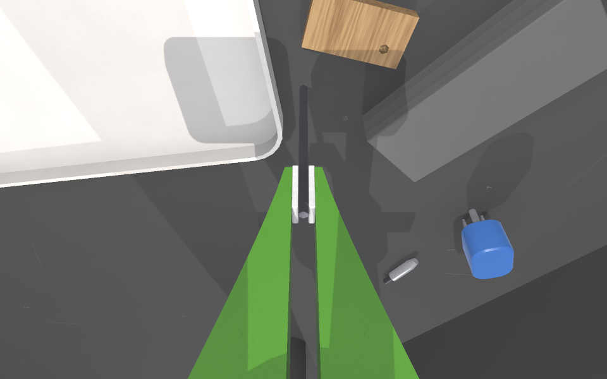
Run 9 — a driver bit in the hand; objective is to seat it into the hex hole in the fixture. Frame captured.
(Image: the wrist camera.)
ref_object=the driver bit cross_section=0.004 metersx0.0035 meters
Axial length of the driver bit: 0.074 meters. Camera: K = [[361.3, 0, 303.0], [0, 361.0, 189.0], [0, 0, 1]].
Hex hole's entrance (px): (383, 49)
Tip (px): (303, 88)
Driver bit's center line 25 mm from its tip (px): (303, 121)
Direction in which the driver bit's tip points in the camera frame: [0.00, -0.74, 0.67]
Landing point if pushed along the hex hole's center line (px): (303, 73)
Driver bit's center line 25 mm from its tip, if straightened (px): (303, 120)
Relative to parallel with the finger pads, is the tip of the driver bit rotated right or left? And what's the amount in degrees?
0 degrees
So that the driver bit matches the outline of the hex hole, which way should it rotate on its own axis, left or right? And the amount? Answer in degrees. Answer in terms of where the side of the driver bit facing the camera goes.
Unclear from this view: probably between 9 degrees left and 19 degrees right. I'd look again from closer, or from another side.
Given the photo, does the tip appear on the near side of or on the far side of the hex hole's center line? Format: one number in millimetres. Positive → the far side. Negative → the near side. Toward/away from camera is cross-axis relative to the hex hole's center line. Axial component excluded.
3.3
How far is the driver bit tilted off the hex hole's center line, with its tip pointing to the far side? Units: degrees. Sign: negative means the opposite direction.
-1
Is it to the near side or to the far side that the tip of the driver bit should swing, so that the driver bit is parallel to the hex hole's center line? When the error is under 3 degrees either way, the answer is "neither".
neither
